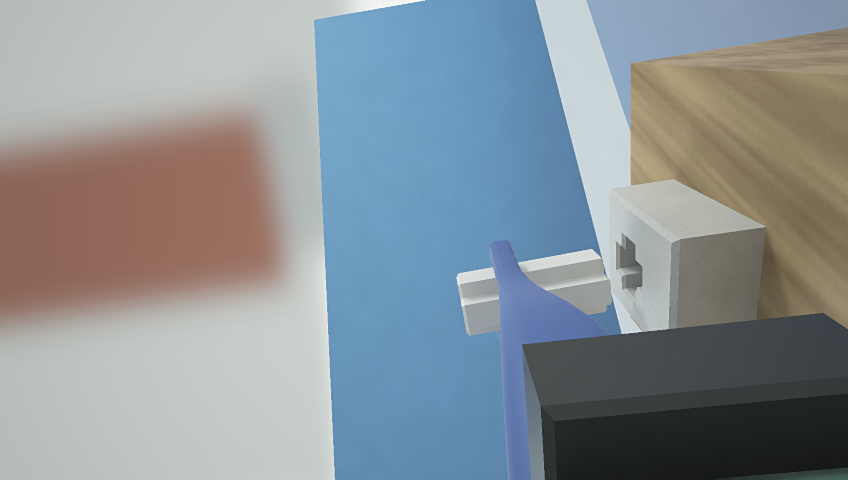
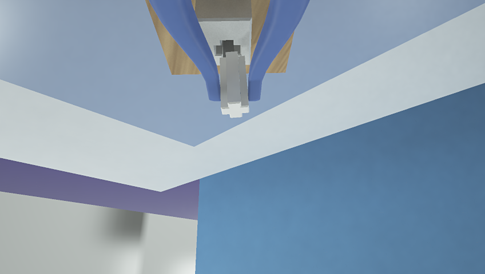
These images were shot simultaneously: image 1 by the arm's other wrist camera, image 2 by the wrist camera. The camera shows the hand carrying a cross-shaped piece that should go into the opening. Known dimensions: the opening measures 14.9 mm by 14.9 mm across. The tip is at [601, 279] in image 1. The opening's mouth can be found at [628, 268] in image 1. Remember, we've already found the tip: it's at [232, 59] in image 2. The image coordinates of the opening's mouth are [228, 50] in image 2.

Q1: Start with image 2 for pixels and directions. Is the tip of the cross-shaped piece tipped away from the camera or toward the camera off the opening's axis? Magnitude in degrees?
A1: away, 1 deg

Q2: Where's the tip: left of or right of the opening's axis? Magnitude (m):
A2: right, 0.0027 m

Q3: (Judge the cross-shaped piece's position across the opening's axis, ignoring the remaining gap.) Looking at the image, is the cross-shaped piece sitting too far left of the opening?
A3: No

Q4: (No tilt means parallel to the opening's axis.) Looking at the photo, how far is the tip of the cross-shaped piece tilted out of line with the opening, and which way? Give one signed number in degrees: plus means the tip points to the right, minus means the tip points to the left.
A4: -2°

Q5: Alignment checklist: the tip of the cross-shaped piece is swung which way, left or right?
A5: left

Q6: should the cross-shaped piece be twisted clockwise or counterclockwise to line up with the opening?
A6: clockwise

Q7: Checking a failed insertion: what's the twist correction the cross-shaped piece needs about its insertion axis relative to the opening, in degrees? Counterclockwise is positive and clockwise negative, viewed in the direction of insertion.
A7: -3°

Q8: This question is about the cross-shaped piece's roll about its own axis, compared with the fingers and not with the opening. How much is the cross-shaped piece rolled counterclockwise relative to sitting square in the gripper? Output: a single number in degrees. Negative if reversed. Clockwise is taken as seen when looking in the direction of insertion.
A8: 3
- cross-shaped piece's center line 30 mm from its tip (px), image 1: [483, 300]
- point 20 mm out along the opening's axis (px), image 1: [547, 279]
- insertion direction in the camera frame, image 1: [0.99, -0.14, -0.06]
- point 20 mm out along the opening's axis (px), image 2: [227, 77]
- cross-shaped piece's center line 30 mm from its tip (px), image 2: [234, 102]
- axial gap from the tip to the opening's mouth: 0.0063 m
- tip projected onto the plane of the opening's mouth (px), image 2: [232, 51]
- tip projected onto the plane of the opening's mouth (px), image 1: [626, 276]

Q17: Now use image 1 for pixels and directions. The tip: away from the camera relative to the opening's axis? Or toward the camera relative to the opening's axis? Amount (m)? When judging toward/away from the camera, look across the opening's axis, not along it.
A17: away, 0.0023 m

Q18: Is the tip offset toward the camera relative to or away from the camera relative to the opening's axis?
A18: away

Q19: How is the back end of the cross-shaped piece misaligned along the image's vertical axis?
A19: Tilted down

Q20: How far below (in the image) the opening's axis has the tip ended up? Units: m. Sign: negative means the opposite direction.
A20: 0.0018

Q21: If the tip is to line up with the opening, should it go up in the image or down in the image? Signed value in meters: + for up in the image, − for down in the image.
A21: 0.0018
